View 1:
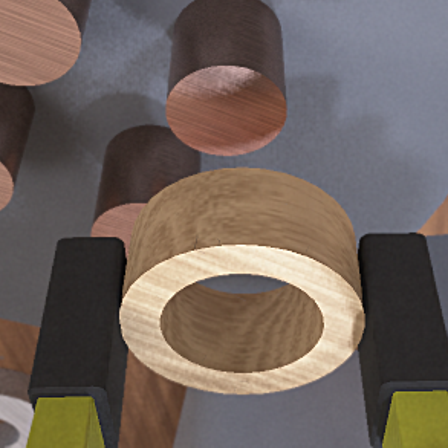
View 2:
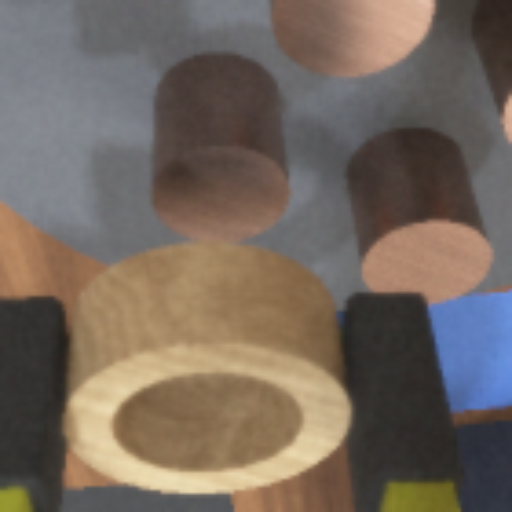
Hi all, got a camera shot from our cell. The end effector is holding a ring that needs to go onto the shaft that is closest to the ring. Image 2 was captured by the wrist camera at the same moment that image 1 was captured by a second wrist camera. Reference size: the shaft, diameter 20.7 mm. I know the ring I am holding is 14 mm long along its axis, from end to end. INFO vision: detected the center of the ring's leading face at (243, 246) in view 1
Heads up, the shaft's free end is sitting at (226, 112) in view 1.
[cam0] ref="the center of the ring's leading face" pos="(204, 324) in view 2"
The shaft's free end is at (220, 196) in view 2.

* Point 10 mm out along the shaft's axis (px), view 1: (225, 154)
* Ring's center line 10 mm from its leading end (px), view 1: (242, 301)
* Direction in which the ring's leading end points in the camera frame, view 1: [0.00, -0.62, 0.78]
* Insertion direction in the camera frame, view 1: [-0.01, -0.64, 0.77]
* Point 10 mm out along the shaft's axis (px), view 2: (222, 247)
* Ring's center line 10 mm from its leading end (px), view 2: (206, 394)
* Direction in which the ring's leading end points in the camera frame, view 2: [-0.04, -0.68, 0.73]
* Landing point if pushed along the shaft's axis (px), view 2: (201, 179)
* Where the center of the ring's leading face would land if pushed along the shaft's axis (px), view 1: (242, 128)
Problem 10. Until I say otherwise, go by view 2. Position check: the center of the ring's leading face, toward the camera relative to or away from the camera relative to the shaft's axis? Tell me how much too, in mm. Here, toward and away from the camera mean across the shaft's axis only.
Toward, 3.7 mm
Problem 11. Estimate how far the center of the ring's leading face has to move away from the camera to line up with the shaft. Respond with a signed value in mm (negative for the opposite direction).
3.7
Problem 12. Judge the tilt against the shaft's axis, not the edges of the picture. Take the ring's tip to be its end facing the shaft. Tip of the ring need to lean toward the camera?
No
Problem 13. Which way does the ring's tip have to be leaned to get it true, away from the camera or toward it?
Away
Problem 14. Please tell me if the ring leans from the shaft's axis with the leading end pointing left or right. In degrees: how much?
Left, 1°
